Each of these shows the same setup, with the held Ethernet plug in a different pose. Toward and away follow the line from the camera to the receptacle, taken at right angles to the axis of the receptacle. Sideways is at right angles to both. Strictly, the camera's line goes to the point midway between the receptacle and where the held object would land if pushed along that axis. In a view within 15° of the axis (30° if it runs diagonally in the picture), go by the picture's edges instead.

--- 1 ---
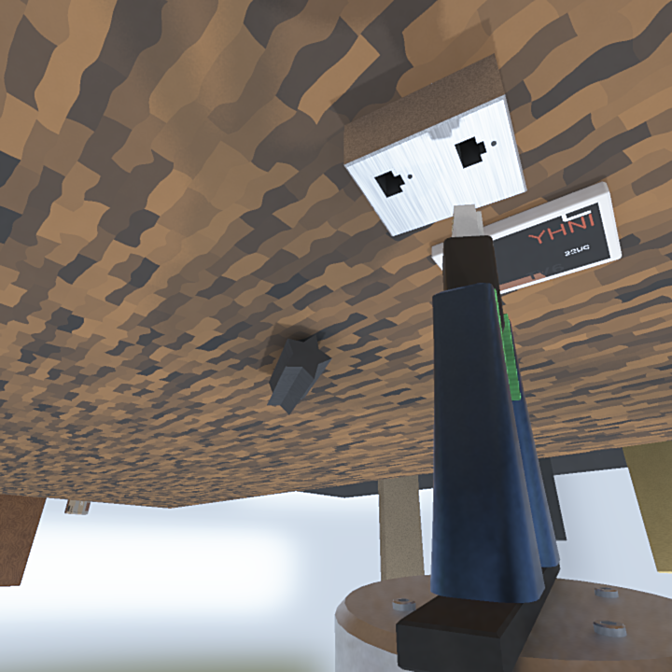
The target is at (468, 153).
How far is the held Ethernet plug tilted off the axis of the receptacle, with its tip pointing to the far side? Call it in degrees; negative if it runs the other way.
6

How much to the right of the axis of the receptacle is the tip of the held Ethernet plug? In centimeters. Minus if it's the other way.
-0.53

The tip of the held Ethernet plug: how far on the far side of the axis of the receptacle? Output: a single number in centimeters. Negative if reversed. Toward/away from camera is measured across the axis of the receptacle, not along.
0.05

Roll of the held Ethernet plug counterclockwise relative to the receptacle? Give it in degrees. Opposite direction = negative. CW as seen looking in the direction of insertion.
-20
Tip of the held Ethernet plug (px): (462, 217)
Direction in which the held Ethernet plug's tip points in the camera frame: [0.08, -0.85, 0.52]

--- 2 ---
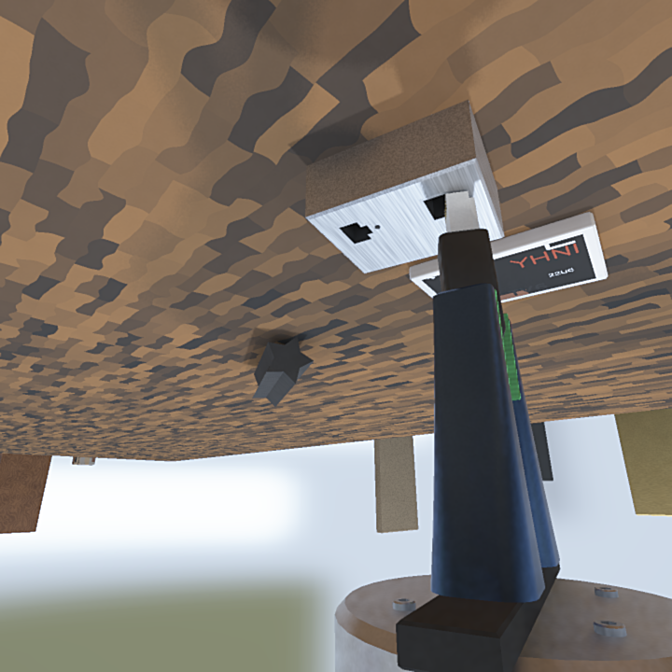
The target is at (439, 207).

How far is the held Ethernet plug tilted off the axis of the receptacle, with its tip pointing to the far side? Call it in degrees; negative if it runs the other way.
3

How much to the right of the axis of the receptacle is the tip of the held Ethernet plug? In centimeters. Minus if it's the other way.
0.51

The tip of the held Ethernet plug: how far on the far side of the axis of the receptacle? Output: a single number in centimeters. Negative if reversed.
-0.16

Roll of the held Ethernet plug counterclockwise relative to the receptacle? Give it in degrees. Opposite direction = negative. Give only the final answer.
-18
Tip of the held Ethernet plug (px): (455, 204)
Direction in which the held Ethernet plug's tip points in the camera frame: [-0.01, -0.92, 0.39]

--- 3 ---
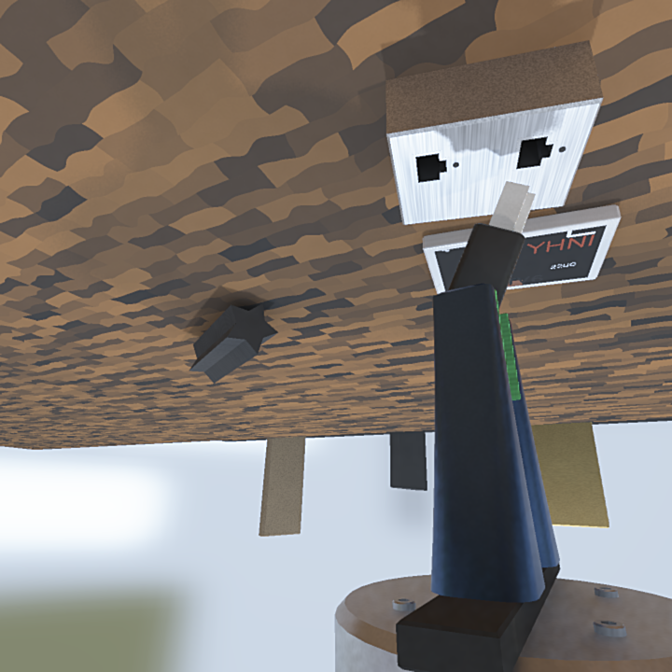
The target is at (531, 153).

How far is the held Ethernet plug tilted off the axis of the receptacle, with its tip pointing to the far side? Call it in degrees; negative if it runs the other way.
-1

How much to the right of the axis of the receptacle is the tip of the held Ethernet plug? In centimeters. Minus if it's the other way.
-0.58

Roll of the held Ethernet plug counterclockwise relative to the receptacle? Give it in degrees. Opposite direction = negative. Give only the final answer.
-1
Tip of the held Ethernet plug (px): (515, 193)
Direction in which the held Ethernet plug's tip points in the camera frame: [0.39, -0.91, 0.12]

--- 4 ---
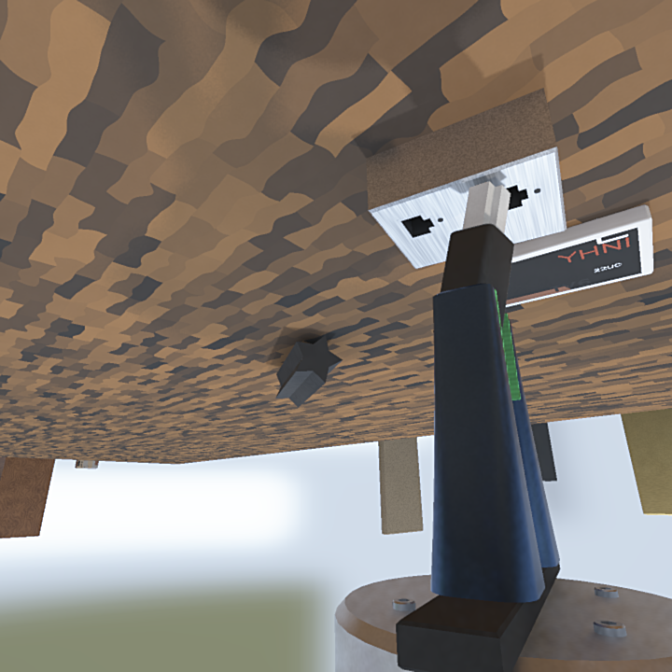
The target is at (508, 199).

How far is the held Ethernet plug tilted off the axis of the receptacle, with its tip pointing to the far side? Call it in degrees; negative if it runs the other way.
-1

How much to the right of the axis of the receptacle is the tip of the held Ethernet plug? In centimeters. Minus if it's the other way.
-0.51

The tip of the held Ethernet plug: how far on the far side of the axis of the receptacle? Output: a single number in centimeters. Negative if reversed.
-0.90

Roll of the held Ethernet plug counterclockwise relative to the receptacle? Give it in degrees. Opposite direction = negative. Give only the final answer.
18
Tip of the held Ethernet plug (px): (489, 193)
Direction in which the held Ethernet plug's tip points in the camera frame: [0.22, -0.95, 0.22]

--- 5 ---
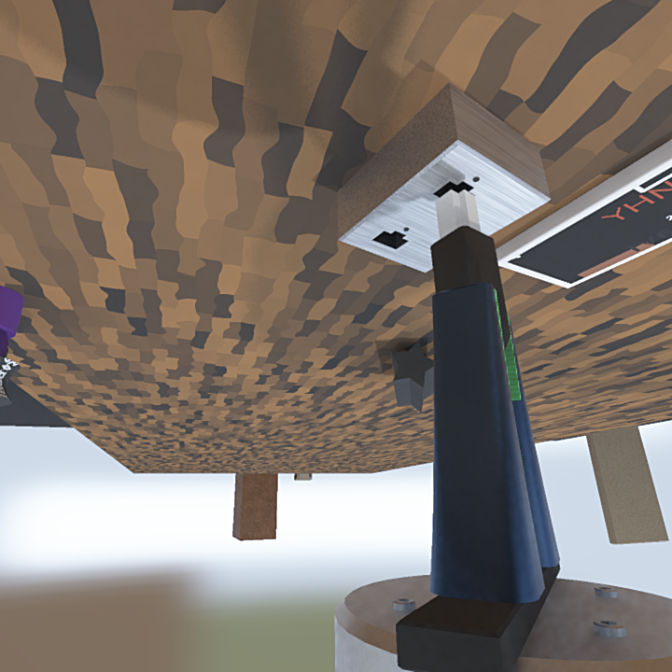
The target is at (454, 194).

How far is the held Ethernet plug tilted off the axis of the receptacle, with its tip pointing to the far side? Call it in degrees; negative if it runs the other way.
0

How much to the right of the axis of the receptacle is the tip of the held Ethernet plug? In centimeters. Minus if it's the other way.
0.01

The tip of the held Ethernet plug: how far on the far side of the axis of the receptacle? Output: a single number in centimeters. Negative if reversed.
-0.02

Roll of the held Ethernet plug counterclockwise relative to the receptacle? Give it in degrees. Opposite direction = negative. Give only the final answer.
0
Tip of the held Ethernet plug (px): (455, 201)
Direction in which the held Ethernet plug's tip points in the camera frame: [-0.02, -0.93, 0.36]

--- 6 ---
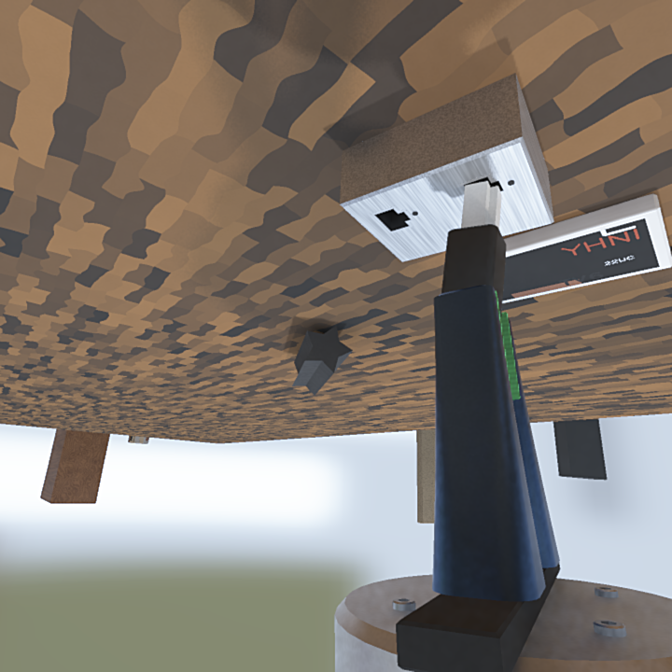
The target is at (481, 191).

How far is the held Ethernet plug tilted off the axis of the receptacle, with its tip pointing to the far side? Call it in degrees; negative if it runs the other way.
-2

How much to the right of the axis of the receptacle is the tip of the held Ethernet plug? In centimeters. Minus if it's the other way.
-0.01

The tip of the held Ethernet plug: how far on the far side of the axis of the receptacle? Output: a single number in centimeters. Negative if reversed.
0.00

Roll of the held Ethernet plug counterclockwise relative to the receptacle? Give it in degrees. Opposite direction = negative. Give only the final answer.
-3
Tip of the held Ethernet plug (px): (481, 193)
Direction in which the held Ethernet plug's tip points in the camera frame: [0.16, -0.96, 0.24]

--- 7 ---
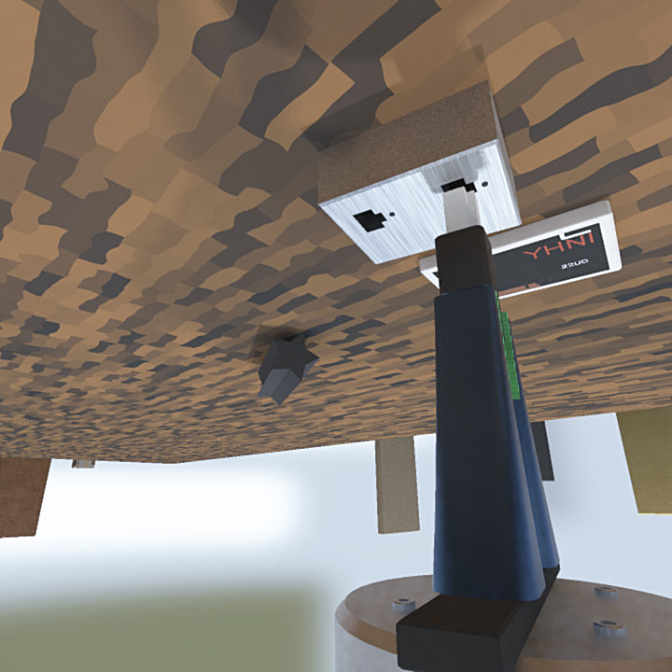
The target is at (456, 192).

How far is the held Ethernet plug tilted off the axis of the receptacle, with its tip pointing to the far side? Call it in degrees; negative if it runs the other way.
0

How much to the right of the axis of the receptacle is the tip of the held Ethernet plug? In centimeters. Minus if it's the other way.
0.00

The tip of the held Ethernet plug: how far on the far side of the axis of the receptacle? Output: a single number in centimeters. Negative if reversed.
0.00

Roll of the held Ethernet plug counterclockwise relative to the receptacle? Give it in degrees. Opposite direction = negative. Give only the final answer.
0
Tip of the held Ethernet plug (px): (457, 199)
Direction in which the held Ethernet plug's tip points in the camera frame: [-0.01, -0.94, 0.34]

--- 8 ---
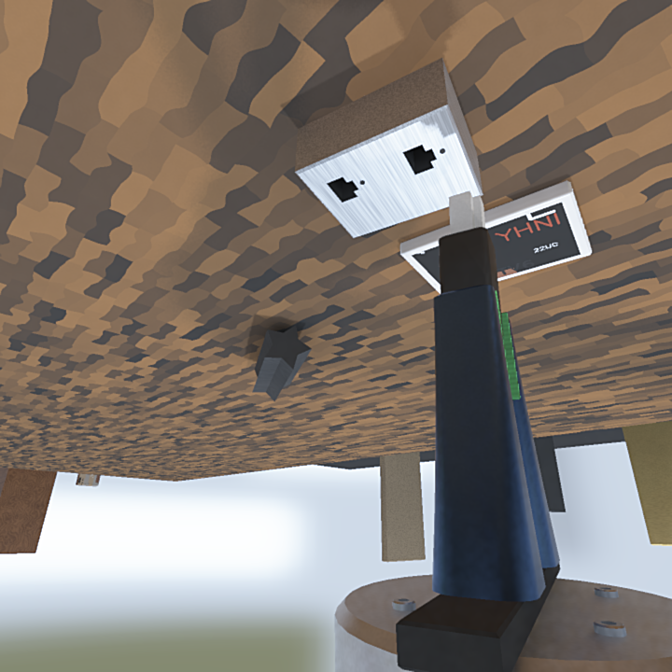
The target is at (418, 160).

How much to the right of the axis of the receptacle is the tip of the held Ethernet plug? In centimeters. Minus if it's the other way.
1.32

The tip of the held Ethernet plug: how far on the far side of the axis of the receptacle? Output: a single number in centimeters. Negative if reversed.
-0.13

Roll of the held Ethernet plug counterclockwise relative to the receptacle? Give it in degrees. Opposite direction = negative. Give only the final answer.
-1
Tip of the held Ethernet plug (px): (463, 204)
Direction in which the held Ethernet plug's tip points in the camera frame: [0.06, -0.92, 0.39]
